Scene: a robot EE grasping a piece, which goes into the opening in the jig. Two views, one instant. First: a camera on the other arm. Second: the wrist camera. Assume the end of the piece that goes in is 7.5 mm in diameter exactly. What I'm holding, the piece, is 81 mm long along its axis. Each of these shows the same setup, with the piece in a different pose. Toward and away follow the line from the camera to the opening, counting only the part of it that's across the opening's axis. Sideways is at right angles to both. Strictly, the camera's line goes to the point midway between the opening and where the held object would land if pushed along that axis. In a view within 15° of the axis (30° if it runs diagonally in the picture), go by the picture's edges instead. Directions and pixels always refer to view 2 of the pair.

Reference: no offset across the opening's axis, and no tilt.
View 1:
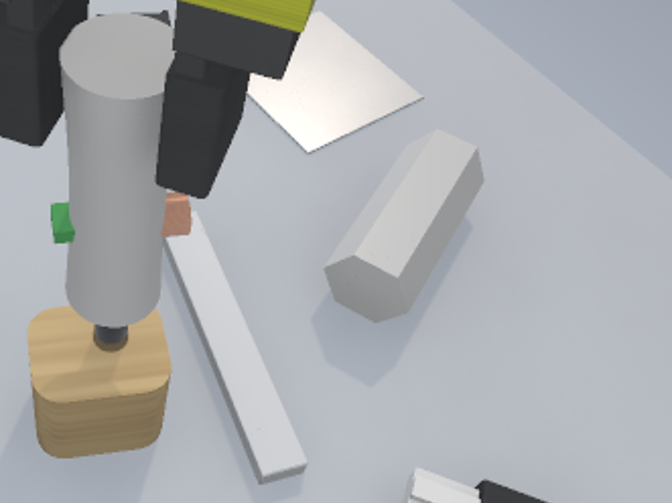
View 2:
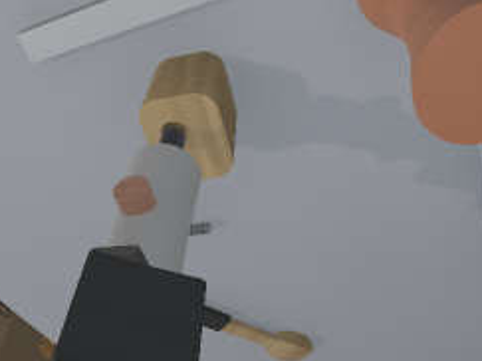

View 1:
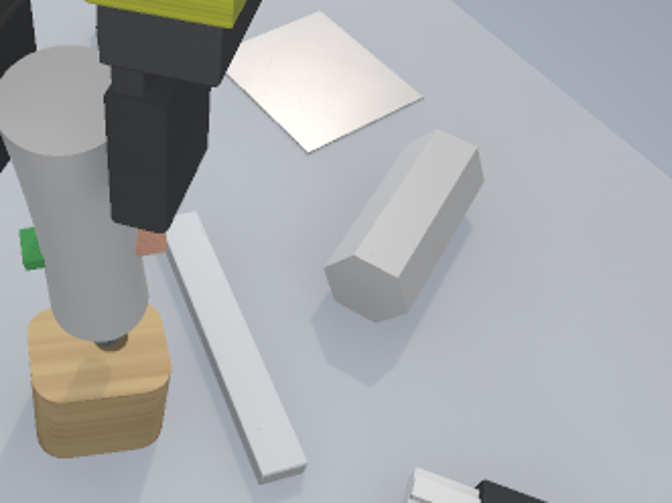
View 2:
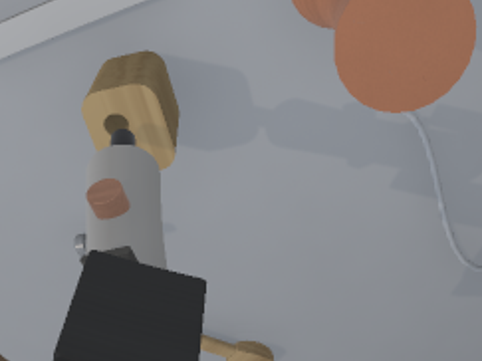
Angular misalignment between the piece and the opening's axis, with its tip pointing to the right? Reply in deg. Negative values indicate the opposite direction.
-9

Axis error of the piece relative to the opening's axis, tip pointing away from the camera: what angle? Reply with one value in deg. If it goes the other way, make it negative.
-2

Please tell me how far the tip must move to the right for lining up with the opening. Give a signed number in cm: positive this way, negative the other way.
-0.30

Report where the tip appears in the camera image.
[123, 138]

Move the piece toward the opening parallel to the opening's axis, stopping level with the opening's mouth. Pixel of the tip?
[125, 128]

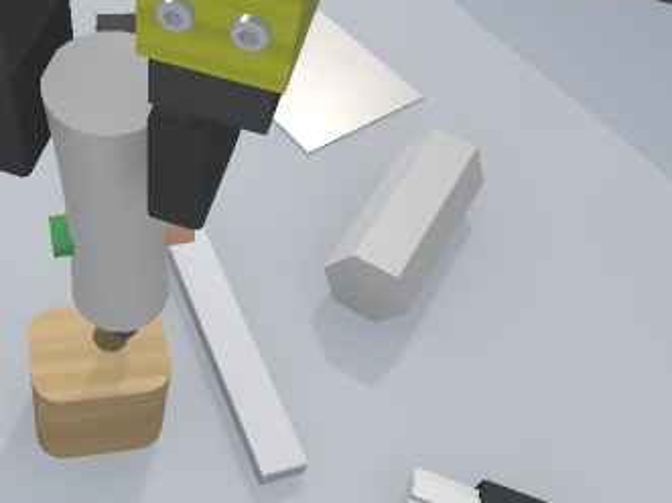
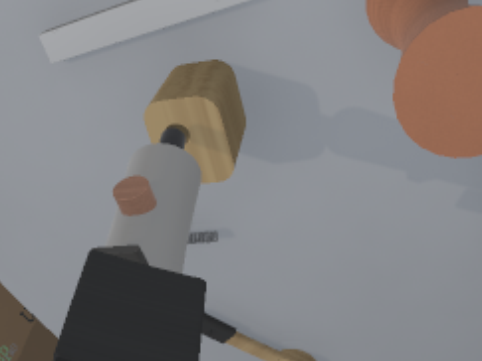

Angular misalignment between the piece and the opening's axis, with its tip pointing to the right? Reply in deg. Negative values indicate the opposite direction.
-7

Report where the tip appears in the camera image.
[173, 137]

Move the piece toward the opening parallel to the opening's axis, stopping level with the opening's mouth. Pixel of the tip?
[178, 128]

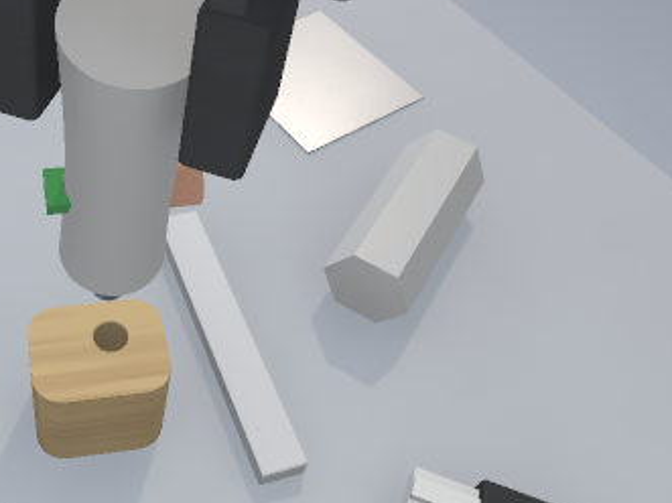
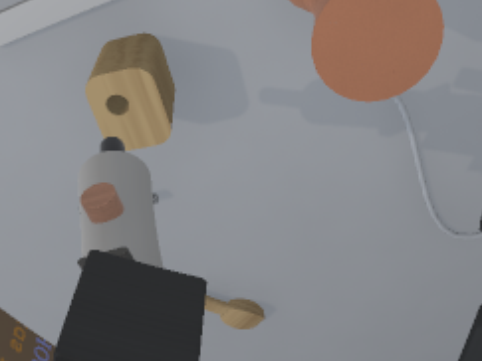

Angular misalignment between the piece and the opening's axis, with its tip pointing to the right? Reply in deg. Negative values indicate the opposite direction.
-9

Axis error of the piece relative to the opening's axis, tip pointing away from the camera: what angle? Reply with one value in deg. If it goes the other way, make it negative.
5

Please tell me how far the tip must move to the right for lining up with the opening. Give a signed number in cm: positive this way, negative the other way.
-0.17

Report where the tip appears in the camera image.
[112, 146]

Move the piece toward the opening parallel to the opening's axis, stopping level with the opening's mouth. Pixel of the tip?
[122, 107]

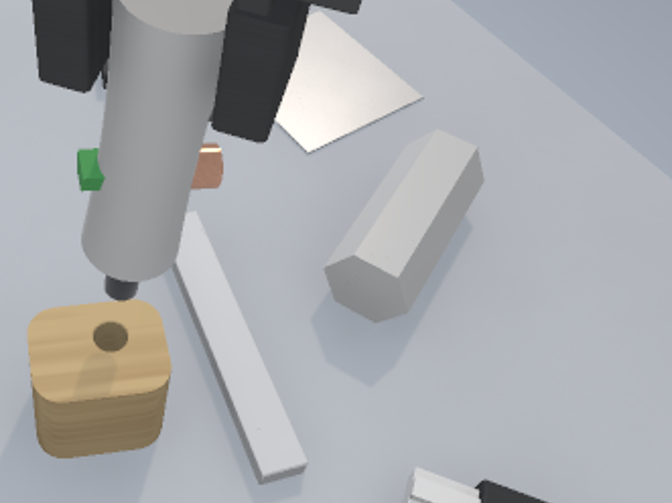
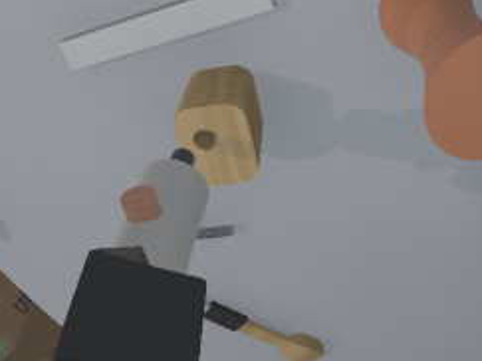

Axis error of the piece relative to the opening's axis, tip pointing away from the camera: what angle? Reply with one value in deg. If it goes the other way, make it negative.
5

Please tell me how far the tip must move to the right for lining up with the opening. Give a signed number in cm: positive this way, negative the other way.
0.50

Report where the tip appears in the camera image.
[183, 158]

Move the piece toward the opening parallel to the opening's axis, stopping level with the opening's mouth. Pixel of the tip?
[190, 135]

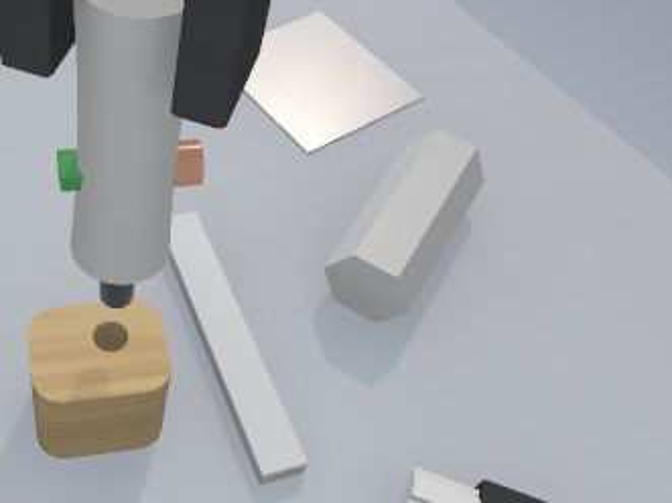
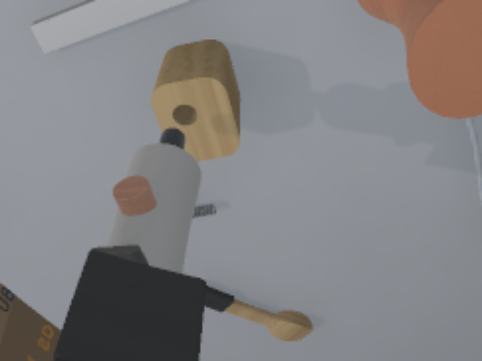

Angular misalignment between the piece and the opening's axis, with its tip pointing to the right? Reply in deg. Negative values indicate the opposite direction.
2

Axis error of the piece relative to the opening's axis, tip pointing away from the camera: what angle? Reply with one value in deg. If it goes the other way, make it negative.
0

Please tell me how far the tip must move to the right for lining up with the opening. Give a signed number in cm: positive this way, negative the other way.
0.22

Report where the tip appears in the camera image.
[173, 137]

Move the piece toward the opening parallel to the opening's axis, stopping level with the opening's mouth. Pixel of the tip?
[178, 113]
